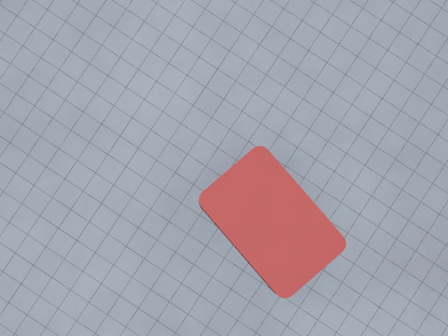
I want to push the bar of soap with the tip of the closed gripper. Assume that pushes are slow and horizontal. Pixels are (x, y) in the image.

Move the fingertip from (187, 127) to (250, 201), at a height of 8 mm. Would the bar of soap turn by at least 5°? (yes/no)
no
